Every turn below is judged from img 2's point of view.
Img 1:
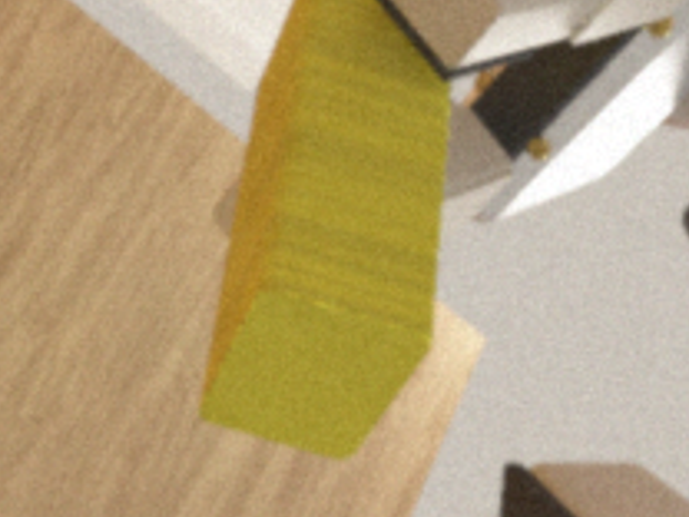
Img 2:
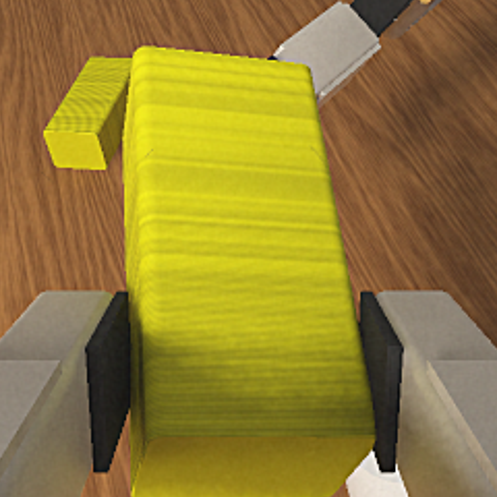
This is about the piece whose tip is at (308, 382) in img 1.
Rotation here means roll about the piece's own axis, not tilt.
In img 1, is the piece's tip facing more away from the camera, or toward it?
toward
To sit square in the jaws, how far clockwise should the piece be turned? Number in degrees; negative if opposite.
-12
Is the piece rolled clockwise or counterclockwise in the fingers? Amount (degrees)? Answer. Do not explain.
clockwise, 12°
